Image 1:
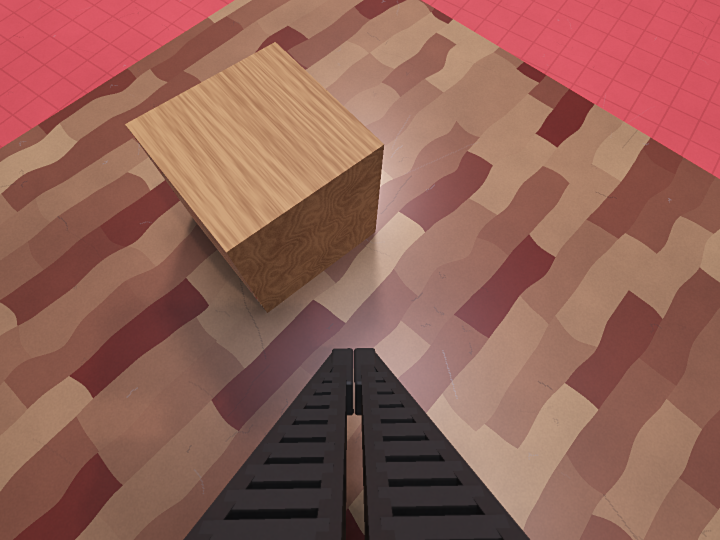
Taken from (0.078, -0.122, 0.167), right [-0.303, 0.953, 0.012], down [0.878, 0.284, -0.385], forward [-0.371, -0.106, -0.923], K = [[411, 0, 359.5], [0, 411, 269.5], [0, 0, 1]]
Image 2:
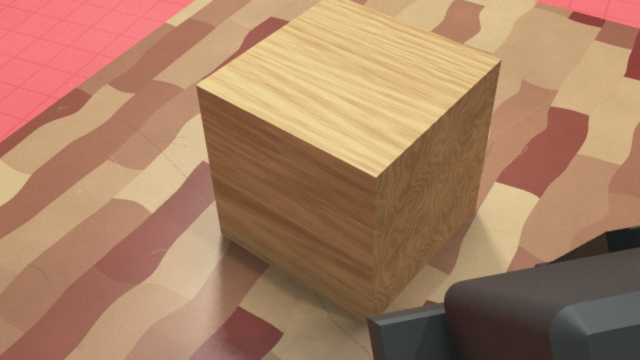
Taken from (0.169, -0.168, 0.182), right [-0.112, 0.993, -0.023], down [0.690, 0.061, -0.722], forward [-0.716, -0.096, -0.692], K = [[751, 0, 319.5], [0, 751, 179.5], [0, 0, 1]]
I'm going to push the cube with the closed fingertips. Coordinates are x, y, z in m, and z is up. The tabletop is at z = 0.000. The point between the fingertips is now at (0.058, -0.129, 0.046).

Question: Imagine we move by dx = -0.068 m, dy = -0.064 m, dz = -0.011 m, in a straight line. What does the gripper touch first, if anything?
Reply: The cube

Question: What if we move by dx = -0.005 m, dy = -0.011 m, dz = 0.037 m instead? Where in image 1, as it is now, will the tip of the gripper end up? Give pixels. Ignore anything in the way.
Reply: (313, 294)

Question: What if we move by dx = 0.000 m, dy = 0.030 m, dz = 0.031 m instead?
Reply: (488, 381)

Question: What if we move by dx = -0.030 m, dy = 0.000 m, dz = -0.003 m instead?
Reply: (382, 276)

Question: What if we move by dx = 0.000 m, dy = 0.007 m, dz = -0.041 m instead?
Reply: (372, 387)

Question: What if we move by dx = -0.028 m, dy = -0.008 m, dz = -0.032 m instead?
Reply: (356, 300)

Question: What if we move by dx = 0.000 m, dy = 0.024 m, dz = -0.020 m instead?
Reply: (423, 396)
